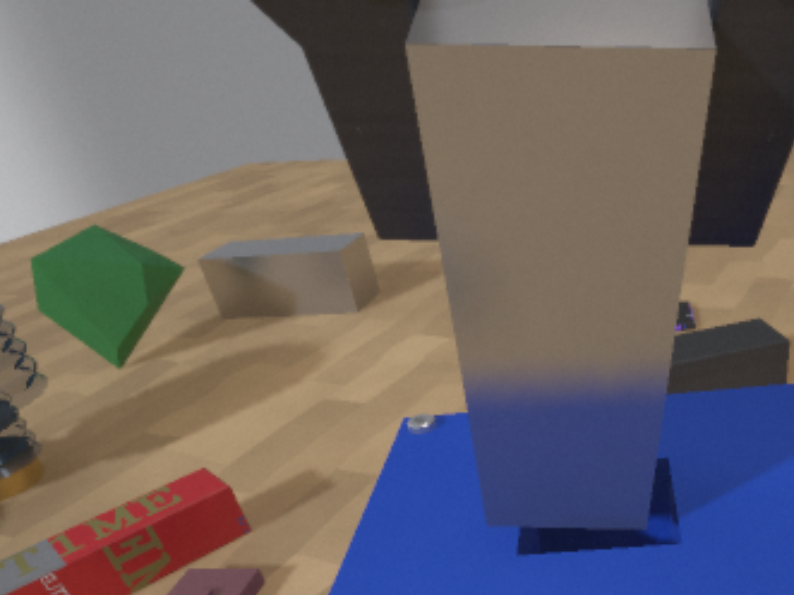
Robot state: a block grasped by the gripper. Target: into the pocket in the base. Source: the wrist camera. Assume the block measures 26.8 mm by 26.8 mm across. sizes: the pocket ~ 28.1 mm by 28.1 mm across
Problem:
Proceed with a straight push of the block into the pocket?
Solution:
No. Tilt the block's tail end 5° to the left and 18° away from the viewer, pivoting on its bottom. Move the block 4.5 mm to the right and 0.8 mm toward the viewer. Then guide it straight in.
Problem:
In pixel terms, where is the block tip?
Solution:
[568, 467]
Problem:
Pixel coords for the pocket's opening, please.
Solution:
[597, 502]
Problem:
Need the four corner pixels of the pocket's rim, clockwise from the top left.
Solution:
[527, 468], [668, 457], [682, 543], [516, 555]
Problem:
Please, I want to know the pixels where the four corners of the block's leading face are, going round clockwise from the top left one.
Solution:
[499, 411], [642, 414], [646, 529], [486, 526]
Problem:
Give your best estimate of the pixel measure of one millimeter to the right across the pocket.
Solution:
5.4
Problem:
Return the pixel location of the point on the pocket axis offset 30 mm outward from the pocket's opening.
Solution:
[581, 344]
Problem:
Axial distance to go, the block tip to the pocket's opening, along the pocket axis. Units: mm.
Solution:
7.7 mm
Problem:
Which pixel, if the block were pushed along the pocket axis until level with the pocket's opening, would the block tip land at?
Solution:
[573, 503]
